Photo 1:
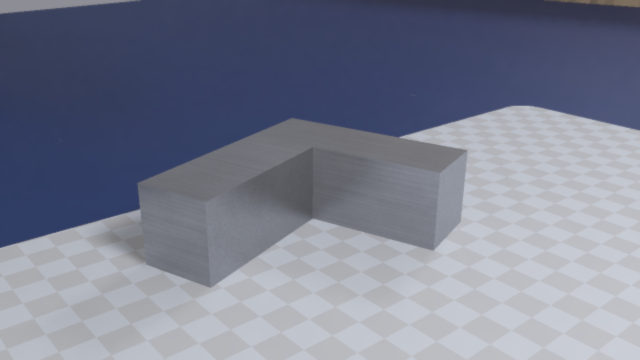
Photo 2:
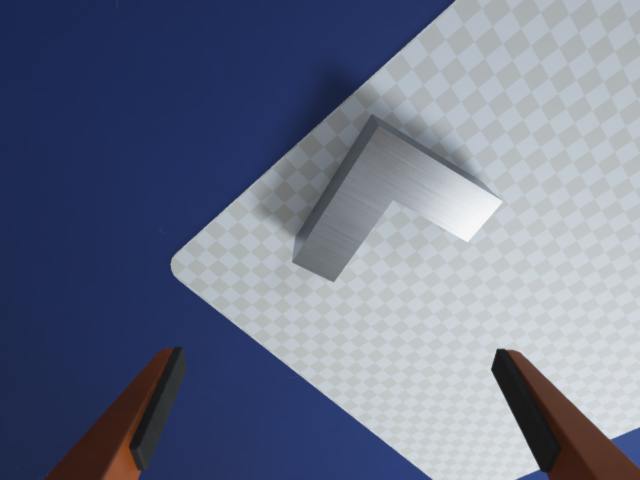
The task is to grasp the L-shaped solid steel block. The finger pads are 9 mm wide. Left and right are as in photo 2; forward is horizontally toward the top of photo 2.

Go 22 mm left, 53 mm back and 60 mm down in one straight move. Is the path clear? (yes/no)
yes
